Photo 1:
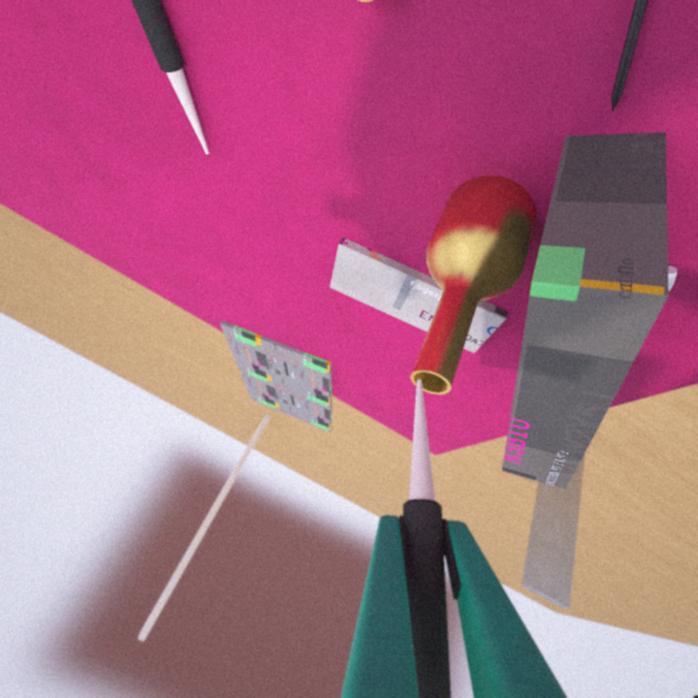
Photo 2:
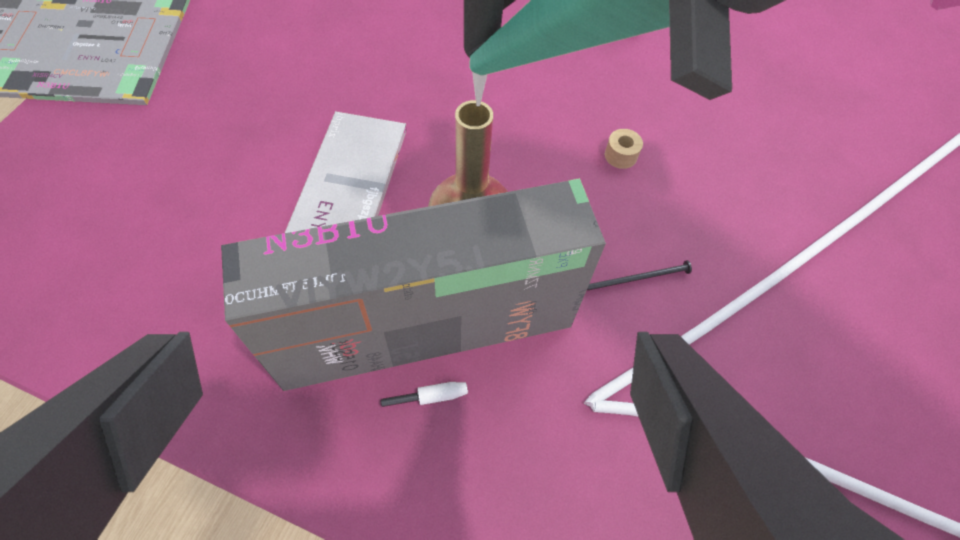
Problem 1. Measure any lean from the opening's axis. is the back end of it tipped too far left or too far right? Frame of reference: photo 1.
right

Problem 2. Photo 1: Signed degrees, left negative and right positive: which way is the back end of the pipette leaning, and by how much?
+18.5°

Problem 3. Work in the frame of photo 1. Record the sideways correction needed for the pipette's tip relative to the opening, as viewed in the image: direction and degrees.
Right, 18.5°

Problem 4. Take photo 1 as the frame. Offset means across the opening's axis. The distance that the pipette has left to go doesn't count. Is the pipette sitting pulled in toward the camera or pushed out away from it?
Pulled in toward the camera, 1.5 mm.

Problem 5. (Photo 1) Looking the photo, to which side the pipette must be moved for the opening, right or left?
Right

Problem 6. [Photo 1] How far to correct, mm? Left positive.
-4.0 mm
